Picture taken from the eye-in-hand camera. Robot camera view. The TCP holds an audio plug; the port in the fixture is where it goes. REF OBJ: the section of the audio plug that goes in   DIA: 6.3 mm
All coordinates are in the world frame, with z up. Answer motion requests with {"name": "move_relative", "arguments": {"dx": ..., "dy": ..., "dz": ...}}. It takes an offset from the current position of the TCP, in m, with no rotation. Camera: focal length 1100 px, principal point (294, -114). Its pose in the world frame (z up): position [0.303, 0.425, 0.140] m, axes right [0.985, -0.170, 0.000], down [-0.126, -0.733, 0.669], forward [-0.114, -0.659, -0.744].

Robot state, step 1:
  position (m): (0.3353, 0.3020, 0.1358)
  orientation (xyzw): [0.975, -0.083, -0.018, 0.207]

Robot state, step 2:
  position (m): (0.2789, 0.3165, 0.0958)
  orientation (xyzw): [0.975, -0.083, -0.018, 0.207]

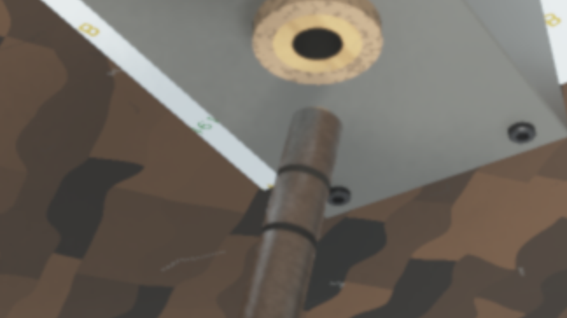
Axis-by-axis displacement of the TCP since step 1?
(-0.0564, 0.0145, -0.0400)

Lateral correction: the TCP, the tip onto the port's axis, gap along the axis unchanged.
{"name": "move_relative", "arguments": {"dx": 0.0000, "dy": -0.0001, "dz": 0.0000}}
